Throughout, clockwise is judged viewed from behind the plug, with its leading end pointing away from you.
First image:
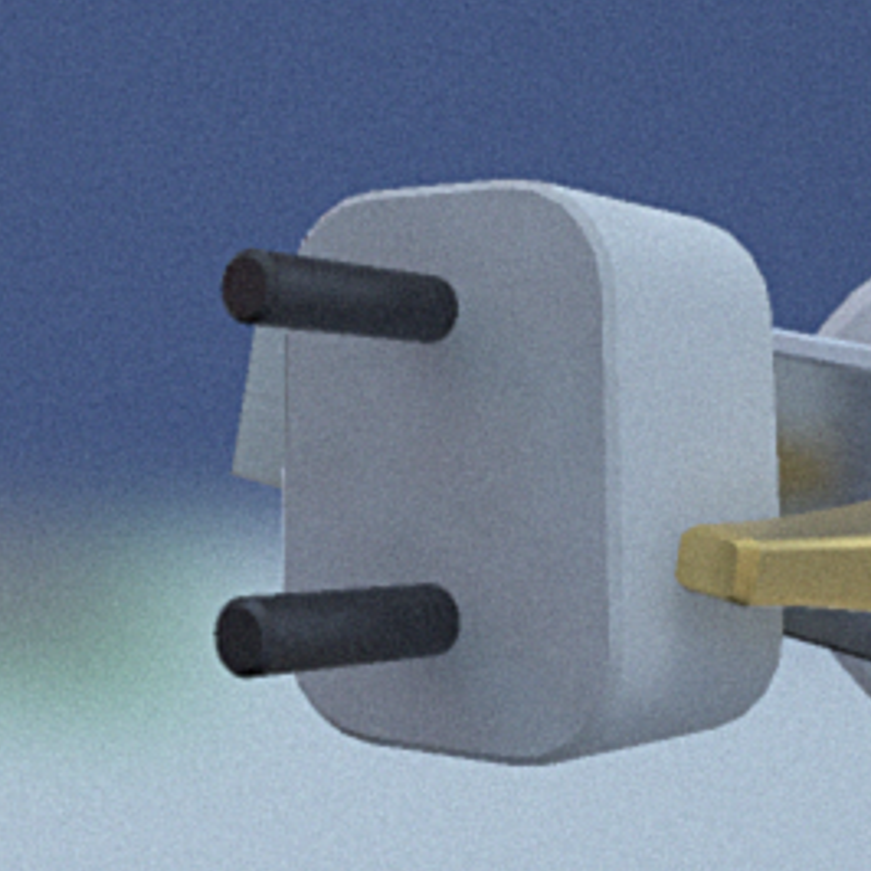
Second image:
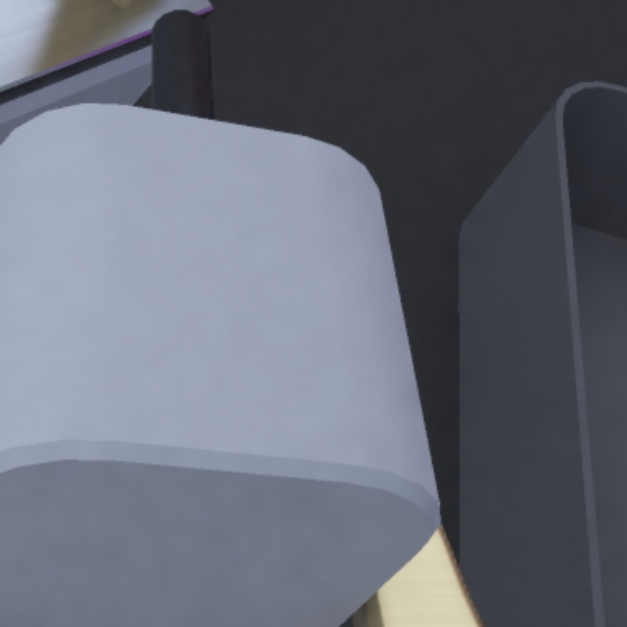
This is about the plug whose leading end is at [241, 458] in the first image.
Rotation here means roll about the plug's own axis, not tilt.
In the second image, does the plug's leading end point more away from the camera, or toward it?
Away
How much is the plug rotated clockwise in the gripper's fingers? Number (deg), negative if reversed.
+10.8
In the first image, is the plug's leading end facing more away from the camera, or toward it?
Toward
